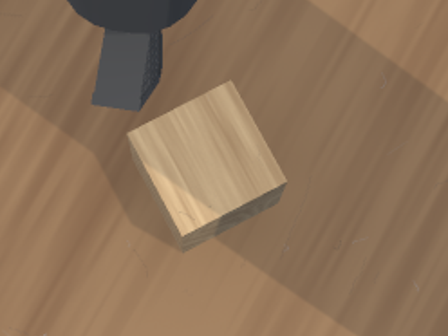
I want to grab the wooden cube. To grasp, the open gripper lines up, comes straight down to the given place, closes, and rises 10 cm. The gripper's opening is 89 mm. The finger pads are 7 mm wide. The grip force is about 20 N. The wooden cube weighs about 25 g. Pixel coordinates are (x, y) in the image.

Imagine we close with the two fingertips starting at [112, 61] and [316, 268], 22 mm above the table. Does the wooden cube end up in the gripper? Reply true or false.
true
